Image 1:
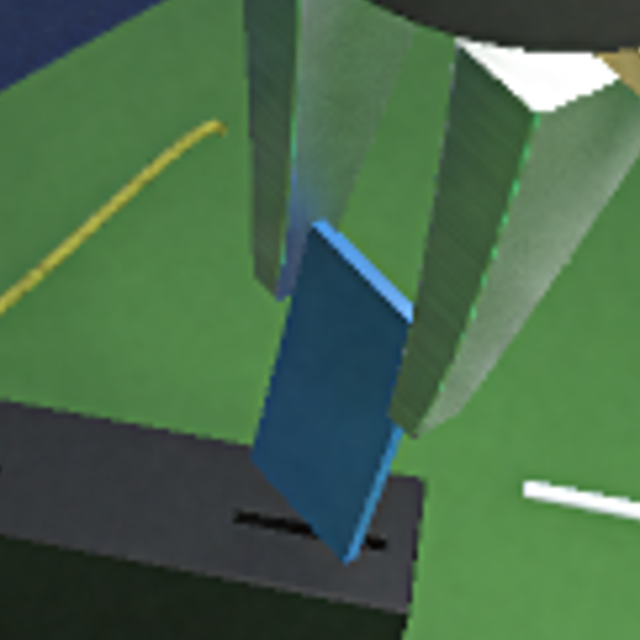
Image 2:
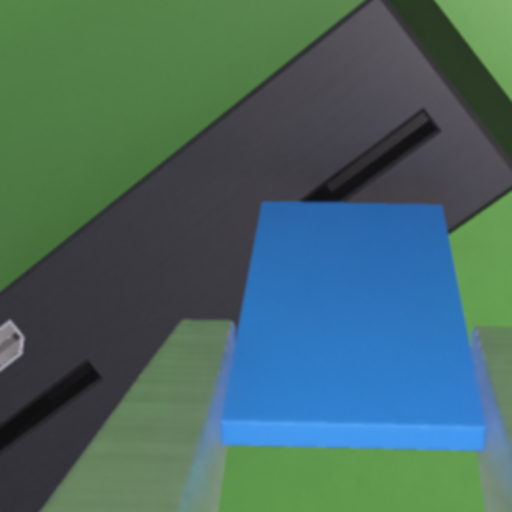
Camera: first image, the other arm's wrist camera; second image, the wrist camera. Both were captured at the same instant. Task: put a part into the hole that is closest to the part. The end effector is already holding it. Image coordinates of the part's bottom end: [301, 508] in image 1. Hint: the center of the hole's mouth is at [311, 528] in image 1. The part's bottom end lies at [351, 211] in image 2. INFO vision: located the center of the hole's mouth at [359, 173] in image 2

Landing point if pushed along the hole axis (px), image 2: [360, 198]
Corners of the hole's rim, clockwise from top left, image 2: [287, 214], [422, 113], [436, 130], [299, 230]

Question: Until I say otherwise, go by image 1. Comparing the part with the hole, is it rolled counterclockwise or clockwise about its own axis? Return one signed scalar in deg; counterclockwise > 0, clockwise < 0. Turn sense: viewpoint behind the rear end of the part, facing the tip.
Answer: -40.3

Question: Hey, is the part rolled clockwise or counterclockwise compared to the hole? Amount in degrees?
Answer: Clockwise, 40.3 degrees
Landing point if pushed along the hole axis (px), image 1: [296, 538]

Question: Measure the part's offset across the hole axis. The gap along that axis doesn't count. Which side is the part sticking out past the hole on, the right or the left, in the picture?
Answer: left

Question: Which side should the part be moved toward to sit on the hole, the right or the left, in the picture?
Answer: right

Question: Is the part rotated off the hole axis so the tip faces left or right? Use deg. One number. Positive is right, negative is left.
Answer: -4.5

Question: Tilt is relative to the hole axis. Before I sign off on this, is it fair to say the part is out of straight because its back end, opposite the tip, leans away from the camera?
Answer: No

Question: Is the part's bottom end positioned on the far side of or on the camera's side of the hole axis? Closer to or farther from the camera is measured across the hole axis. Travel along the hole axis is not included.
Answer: Camera's side

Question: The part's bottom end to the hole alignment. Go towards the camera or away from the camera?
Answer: Away
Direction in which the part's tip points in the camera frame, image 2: [0.03, -0.35, 0.94]
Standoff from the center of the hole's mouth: 8.2 mm
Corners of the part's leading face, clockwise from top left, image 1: [249, 459], [261, 453], [355, 557], [343, 565]
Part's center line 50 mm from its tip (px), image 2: [352, 360]
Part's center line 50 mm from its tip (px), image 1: [353, 344]
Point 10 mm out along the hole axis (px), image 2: [348, 187]

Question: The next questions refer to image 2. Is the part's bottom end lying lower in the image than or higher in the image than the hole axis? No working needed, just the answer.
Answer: Lower

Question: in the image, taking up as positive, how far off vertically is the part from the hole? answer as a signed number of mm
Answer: -4.4 mm

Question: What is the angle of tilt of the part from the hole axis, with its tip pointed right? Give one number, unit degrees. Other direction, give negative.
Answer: -10.9

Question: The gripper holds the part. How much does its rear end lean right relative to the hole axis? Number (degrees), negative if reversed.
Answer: 10.9
